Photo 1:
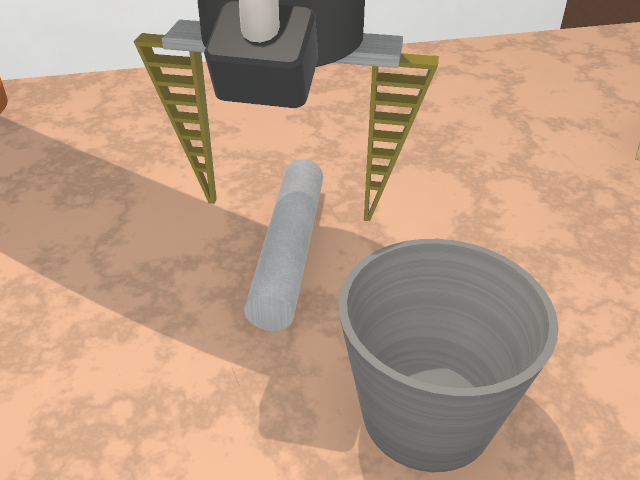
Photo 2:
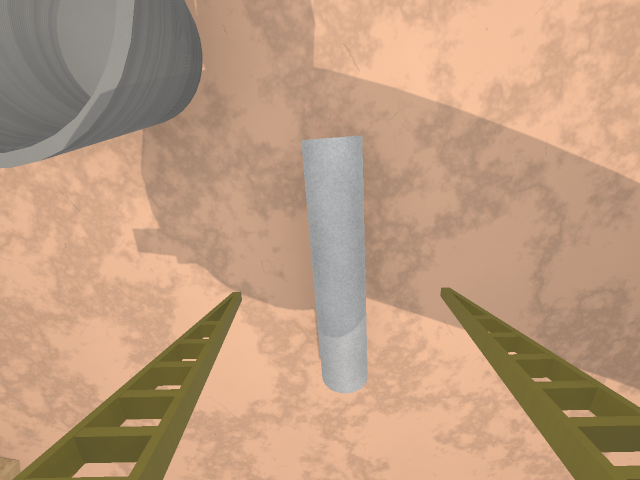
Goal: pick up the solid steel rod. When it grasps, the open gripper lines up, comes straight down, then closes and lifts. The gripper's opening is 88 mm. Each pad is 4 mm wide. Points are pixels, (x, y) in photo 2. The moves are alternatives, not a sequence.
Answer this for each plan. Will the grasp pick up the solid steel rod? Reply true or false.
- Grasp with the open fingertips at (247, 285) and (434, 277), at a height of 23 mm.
false
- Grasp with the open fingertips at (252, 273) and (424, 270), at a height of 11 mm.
true
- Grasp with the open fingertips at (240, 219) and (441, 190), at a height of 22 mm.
false
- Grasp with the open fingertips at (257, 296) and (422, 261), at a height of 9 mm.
true
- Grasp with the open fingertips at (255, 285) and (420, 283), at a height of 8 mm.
true
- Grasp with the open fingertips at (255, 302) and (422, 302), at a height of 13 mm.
true
